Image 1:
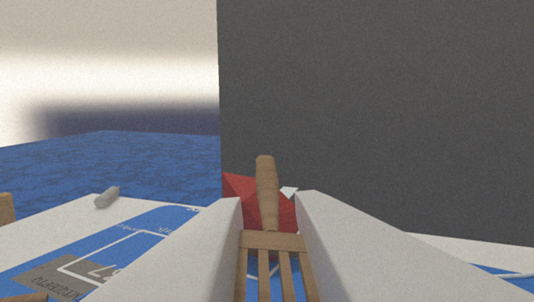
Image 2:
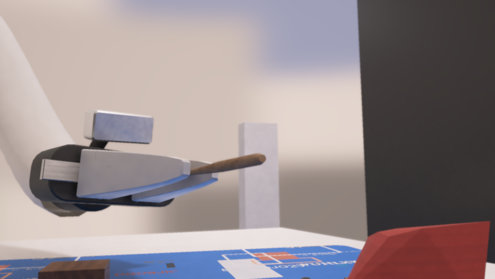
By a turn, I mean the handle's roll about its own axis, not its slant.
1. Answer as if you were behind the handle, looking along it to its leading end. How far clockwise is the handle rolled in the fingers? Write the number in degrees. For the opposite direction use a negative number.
11
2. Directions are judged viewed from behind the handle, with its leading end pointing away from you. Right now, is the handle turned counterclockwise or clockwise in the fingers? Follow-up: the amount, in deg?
clockwise, 11°
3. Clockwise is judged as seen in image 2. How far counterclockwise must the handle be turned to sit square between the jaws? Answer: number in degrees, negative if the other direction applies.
-11
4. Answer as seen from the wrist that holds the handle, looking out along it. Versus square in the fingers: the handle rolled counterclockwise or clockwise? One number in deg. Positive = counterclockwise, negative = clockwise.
-11
